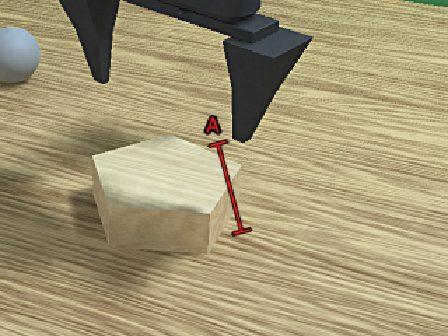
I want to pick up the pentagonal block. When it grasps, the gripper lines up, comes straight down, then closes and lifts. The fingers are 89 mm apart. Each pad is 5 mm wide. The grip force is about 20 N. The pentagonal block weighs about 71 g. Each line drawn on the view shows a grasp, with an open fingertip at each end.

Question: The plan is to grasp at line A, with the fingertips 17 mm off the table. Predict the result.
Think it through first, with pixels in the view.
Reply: Open fingertips: (218, 143) and (241, 231)
Way in: clear.
The fingers overlap it by 9 mm from their tips.
They meet a corner or a slope.
That's too steep for friction to hold.
Answer: It slips out as the fingers close.
